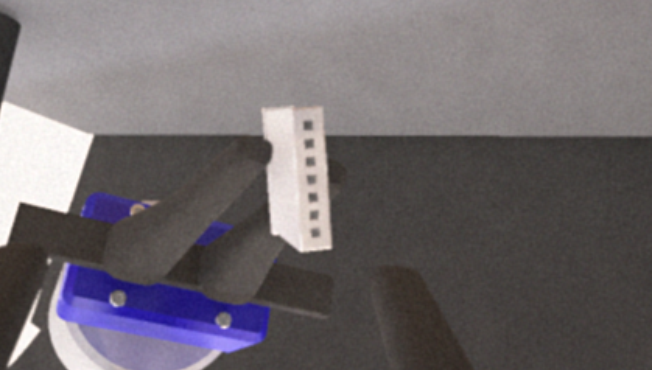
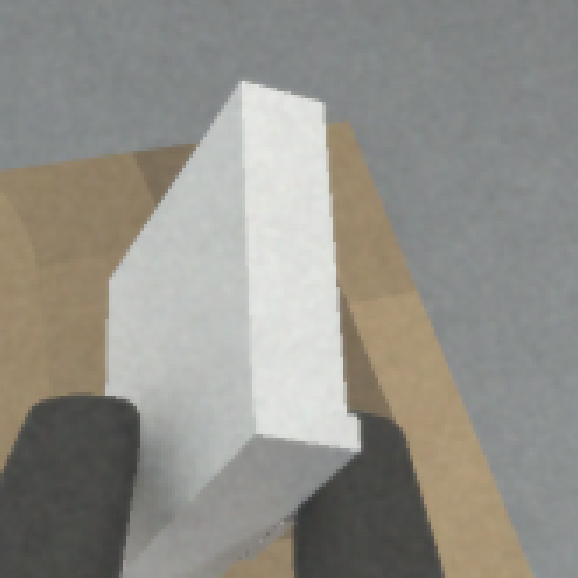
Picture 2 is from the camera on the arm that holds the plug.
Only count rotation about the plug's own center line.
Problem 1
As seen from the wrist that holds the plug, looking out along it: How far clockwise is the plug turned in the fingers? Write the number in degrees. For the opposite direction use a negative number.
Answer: 21
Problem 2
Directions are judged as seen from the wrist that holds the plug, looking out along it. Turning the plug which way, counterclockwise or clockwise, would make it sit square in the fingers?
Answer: counterclockwise
